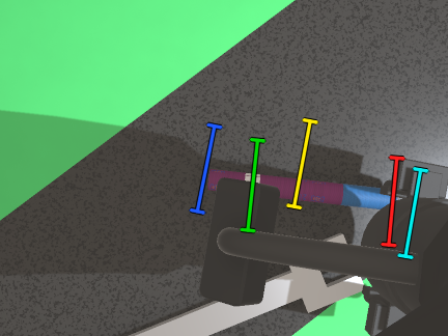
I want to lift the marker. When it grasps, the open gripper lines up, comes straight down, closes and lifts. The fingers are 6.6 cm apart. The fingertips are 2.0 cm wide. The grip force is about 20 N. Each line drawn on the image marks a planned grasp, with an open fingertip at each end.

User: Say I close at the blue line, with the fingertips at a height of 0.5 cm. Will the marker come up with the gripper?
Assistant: Yes
